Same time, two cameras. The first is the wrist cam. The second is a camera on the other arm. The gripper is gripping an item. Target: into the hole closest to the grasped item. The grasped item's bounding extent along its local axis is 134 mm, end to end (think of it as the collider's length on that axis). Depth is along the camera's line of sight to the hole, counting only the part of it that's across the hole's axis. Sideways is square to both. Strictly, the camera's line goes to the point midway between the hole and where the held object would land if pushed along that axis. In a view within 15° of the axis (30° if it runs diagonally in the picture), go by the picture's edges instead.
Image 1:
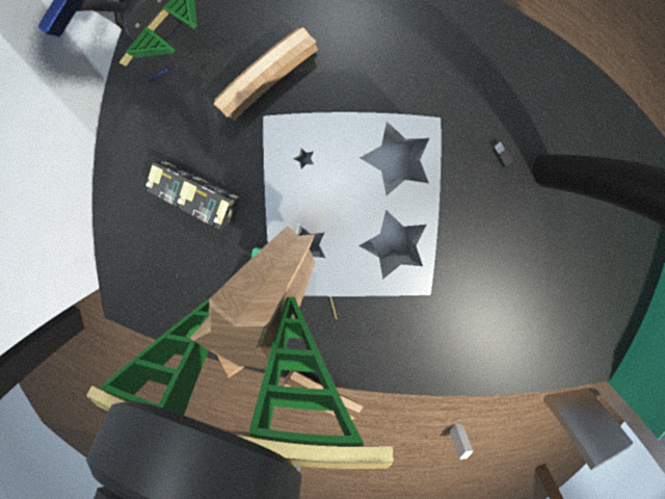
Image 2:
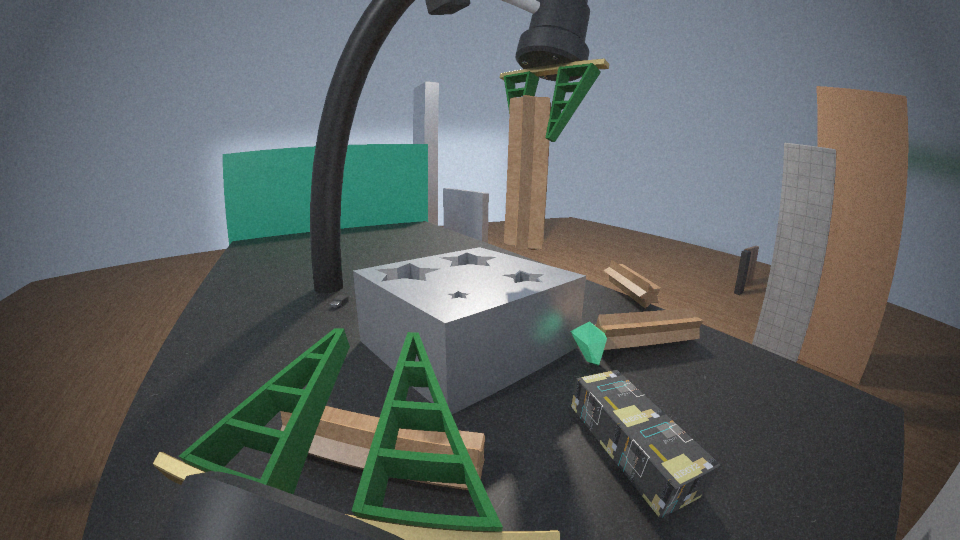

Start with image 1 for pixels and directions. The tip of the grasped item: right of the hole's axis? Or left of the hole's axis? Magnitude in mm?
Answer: left, 7.6 mm

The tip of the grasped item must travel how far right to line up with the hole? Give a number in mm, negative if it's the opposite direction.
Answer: 7.6

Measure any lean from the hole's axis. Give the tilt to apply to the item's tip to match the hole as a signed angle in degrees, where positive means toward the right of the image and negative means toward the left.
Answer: -2°

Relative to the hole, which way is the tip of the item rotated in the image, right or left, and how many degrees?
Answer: Right, 2 degrees

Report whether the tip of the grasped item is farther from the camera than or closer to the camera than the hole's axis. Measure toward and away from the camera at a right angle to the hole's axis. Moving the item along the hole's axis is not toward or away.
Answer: closer
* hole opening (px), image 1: (306, 245)
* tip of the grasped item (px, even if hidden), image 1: (295, 247)
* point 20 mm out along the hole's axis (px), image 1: (304, 251)
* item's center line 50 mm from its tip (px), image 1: (281, 269)
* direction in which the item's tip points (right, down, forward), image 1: [0.06, -0.28, 0.96]
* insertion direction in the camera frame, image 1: [0.03, -0.28, 0.96]
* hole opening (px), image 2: (524, 276)
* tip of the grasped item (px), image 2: (525, 245)
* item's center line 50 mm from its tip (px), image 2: (528, 191)
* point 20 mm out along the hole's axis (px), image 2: (525, 256)
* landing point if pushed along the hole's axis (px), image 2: (523, 279)
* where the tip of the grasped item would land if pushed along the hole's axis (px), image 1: (301, 238)
